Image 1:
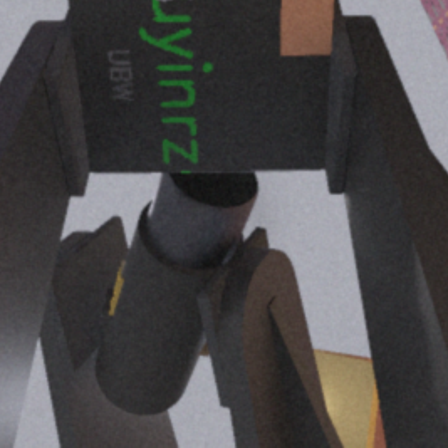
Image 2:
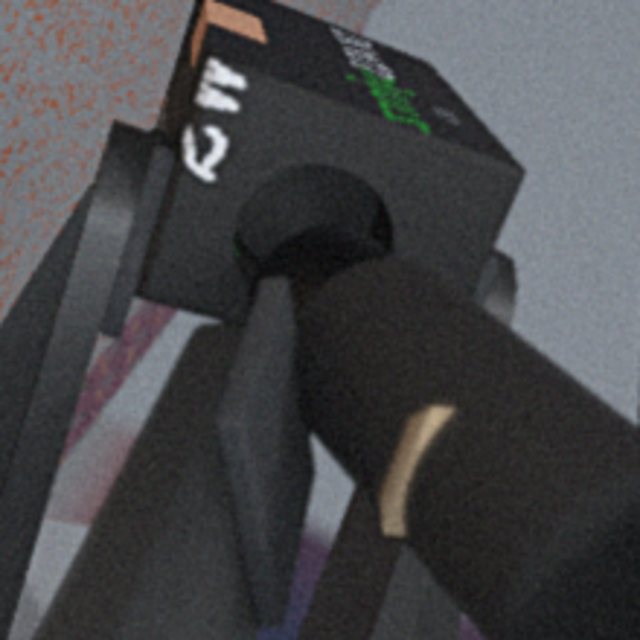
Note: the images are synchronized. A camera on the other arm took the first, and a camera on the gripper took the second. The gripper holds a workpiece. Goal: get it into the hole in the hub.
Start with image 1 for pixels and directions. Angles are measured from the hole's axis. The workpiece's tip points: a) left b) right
b

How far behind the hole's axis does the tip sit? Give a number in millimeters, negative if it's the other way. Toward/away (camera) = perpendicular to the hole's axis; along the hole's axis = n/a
-4.0

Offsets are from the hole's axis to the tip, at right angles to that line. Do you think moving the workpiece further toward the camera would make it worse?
Yes

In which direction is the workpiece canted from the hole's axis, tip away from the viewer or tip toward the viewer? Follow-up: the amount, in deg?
4.9° toward

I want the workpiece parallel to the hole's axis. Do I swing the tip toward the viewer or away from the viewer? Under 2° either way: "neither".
away
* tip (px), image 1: x=213, y=173
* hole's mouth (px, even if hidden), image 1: x=219, y=132
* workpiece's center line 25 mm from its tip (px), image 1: x=178, y=269
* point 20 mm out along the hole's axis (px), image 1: x=222, y=221
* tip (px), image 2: x=318, y=296
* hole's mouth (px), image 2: x=315, y=242
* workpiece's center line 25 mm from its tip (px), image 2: x=424, y=398
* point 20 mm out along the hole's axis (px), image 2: x=334, y=311
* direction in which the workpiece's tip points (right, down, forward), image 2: [-0.51, -0.44, 0.74]
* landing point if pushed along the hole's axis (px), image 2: x=313, y=277
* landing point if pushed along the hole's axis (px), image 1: x=212, y=144
